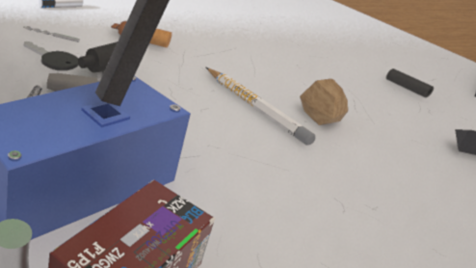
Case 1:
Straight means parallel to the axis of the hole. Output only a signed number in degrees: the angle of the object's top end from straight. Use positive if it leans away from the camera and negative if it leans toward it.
12

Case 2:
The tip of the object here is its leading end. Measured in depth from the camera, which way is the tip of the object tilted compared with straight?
Toward the camera

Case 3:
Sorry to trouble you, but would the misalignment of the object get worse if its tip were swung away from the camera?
No

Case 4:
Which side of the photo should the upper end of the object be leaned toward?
The left.
